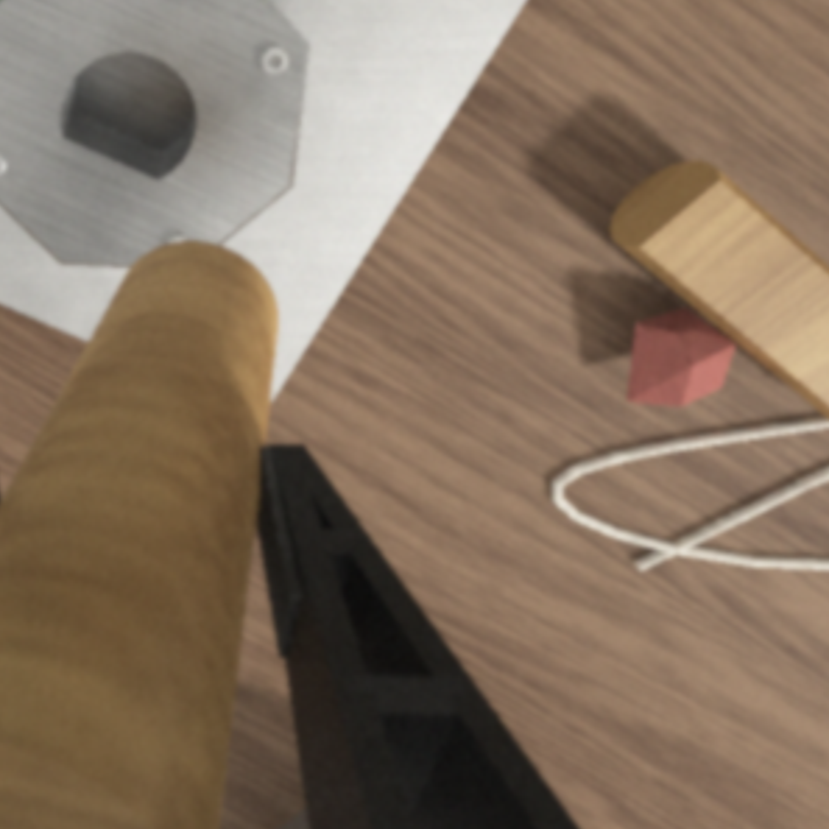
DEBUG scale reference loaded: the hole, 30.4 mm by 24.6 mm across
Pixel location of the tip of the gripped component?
(195, 316)
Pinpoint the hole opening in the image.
(127, 121)
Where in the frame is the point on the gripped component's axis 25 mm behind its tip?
(168, 399)
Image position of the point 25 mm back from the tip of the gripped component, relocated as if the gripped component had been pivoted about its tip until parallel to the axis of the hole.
(196, 399)
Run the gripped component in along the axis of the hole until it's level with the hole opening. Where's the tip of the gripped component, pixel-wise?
(194, 201)
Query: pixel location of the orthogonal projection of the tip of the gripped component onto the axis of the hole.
(101, 207)
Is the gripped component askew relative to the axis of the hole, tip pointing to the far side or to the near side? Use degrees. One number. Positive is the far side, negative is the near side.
-1.4
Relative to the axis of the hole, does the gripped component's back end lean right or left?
Left
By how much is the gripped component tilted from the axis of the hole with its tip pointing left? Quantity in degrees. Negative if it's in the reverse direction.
-8.4
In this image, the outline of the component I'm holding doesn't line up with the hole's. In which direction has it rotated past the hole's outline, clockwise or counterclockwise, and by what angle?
Counterclockwise, 24.9°.
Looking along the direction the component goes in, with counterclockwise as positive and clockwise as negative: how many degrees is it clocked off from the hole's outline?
24.9°
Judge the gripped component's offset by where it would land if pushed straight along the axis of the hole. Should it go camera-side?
Yes.
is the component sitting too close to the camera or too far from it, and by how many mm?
too far from the camera, 16.7 mm
